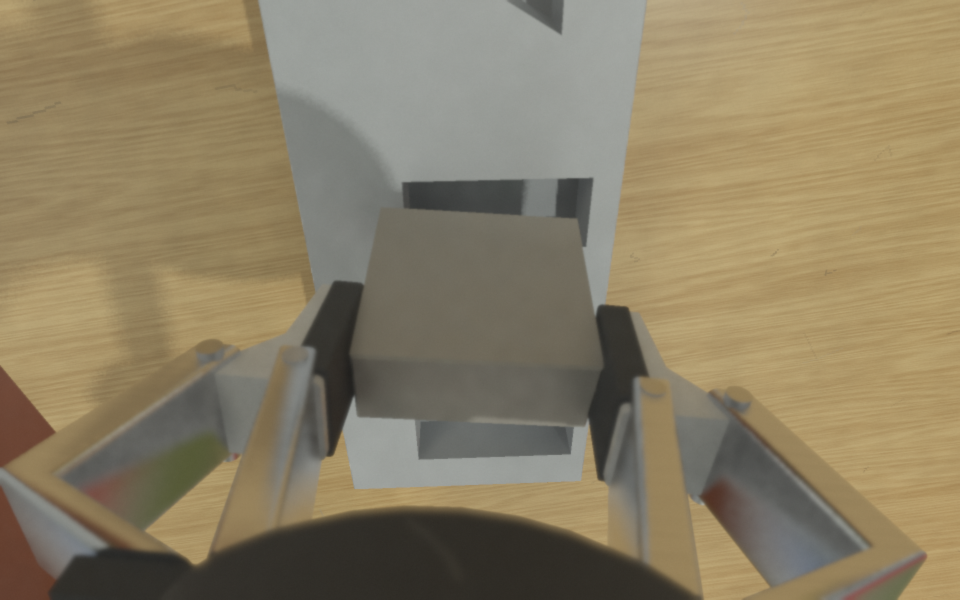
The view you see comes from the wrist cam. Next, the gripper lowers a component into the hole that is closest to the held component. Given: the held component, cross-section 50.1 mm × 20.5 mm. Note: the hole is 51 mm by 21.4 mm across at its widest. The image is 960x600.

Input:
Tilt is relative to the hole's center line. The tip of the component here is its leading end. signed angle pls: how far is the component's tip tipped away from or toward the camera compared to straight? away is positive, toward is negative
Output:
-8°
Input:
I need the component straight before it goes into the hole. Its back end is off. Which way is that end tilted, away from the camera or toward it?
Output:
Away from the camera.
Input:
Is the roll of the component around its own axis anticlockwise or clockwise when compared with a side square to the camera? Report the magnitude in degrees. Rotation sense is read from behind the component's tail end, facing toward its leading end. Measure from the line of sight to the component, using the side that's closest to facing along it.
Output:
3 deg clockwise
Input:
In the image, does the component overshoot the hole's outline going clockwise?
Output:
Yes.
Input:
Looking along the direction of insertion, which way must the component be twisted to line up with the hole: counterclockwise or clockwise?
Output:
counterclockwise
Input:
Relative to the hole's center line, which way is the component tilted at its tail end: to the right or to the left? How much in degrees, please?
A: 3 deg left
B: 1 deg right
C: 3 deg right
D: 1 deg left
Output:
A
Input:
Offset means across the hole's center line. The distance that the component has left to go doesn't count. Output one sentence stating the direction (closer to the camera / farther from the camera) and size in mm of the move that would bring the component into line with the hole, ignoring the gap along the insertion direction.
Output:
Move it 3 mm closer to the camera.
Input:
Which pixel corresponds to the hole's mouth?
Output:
(497, 215)
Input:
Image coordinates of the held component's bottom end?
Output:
(477, 243)
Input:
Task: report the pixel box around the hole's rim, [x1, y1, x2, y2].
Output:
[401, 177, 593, 251]
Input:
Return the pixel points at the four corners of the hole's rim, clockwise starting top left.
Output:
(401, 181), (593, 177), (586, 247), (407, 251)
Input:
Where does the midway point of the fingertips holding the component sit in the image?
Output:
(477, 333)
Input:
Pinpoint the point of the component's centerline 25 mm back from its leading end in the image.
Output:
(476, 308)
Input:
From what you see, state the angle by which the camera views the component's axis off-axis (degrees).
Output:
38
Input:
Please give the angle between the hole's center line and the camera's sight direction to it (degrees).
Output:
28
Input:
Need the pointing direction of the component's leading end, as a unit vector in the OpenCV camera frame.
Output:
[0.01, -0.69, 0.72]
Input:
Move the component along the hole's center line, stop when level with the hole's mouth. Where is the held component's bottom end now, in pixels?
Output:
(476, 227)
